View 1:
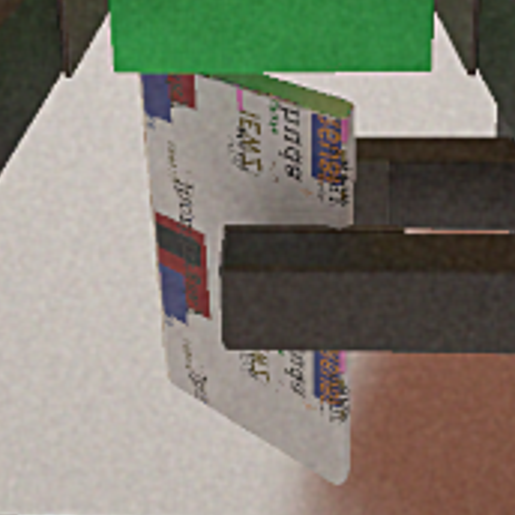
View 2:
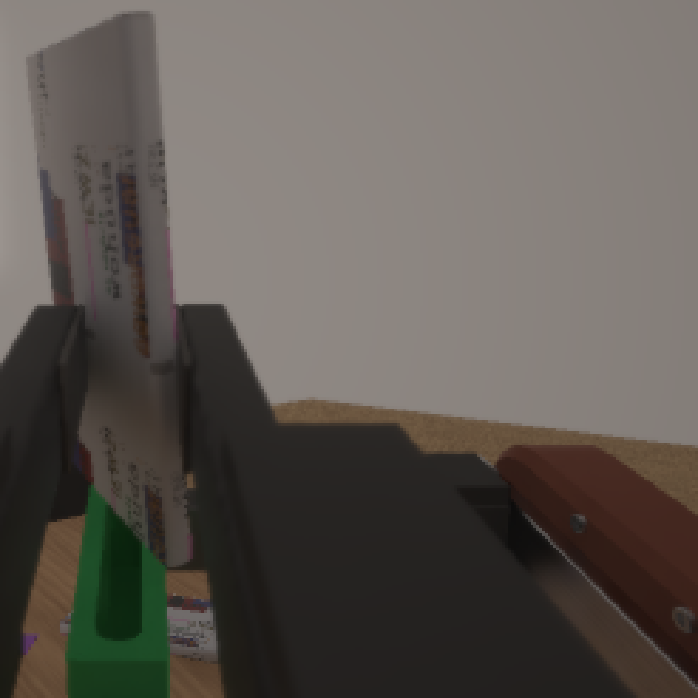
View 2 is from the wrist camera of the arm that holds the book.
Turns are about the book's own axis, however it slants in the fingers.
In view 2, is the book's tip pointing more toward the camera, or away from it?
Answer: Away
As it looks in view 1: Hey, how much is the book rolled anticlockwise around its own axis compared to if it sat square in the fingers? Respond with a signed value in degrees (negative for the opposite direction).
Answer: -28.1
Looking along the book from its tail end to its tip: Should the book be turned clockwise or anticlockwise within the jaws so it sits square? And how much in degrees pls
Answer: 28.1° clockwise
